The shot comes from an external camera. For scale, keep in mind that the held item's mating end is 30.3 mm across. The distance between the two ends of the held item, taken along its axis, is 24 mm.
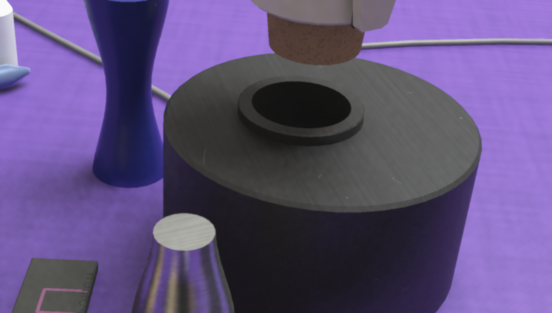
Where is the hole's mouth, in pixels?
(301, 103)
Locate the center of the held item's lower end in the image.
(314, 44)
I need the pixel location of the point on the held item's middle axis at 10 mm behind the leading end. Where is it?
(317, 13)
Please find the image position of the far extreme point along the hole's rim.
(303, 81)
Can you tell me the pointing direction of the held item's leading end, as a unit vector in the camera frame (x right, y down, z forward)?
[-0.05, 0.84, 0.54]
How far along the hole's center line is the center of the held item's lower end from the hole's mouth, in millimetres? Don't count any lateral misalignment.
19.5 mm
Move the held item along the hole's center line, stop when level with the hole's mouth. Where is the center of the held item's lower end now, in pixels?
(309, 101)
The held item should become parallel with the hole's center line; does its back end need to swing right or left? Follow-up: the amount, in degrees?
Right, 1.0°
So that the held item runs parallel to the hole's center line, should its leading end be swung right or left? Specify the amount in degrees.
Left, 1.0°
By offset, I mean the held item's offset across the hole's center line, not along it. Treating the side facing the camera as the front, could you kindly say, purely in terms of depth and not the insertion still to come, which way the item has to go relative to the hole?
Toward the front
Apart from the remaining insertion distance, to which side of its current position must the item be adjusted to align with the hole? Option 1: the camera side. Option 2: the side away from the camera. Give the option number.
1
